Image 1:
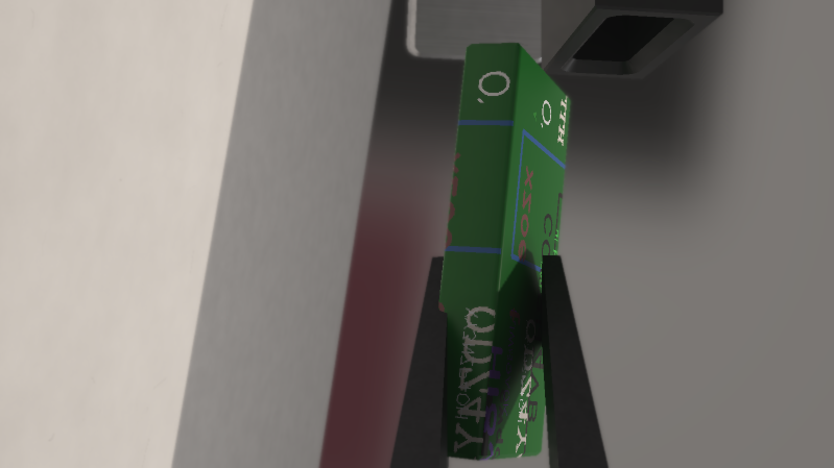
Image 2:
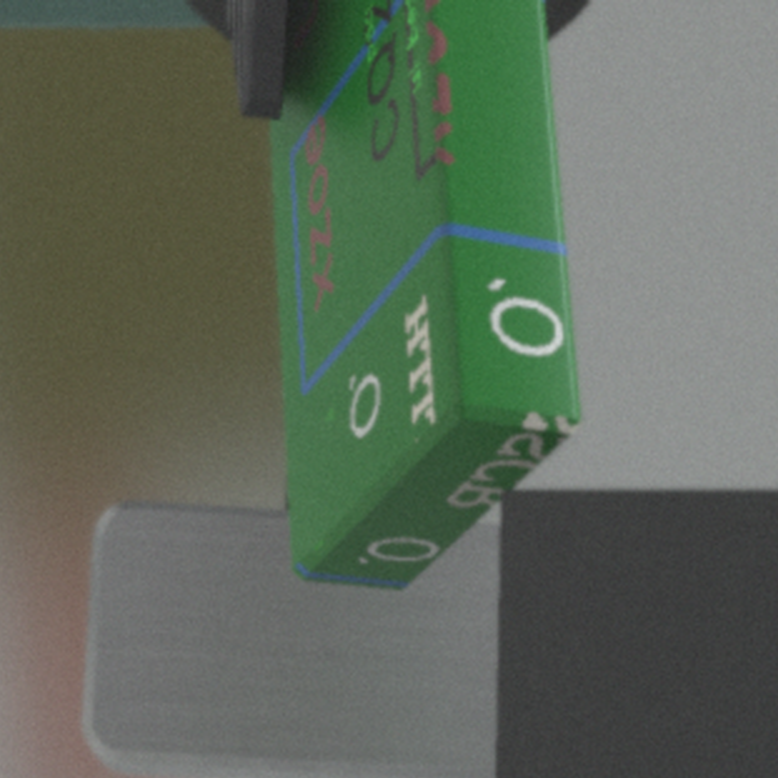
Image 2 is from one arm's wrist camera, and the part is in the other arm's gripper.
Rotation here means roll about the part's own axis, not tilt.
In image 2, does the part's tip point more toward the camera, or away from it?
Toward

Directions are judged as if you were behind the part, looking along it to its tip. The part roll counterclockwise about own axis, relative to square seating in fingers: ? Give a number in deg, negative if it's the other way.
19

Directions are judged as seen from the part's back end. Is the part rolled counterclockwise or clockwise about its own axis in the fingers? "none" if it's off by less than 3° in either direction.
Counterclockwise

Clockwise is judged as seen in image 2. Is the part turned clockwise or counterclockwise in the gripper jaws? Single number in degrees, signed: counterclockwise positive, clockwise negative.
-19
